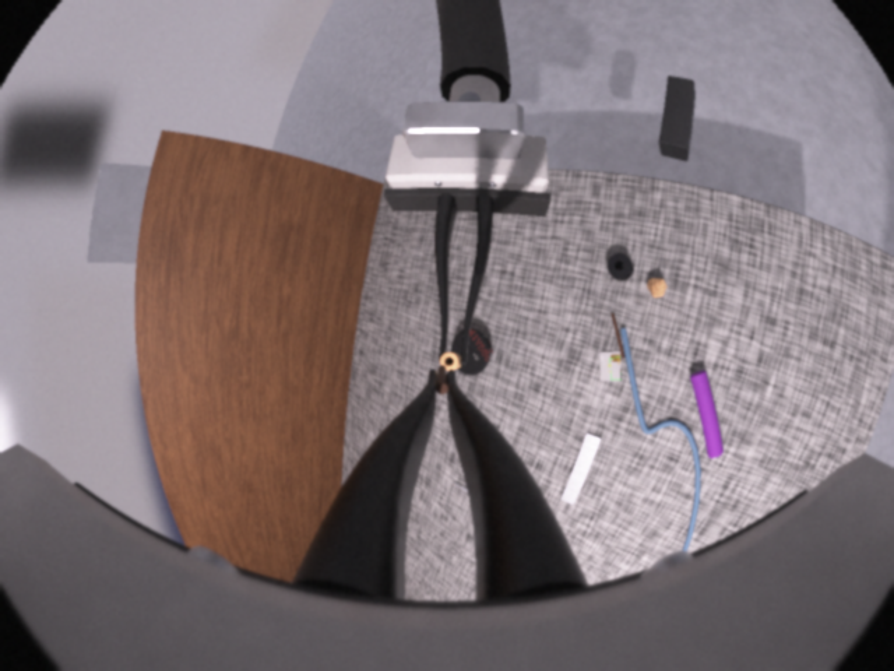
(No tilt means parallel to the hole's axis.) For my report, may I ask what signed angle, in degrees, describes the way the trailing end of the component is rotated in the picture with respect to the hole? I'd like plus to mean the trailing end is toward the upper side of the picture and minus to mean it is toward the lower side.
-7°
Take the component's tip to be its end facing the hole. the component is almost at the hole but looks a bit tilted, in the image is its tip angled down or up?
its tip is angled up.
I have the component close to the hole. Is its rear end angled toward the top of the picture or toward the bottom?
Bottom
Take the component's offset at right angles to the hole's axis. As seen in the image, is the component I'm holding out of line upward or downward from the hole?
downward
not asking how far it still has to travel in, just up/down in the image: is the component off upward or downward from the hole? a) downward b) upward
a
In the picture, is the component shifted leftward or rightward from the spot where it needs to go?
It's shifted leftward.
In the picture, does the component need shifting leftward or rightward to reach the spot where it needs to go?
It needs shifting rightward.
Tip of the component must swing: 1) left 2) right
2
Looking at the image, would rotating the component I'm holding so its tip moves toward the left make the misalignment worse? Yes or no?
Yes
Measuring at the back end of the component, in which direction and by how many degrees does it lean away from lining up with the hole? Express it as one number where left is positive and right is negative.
-8°
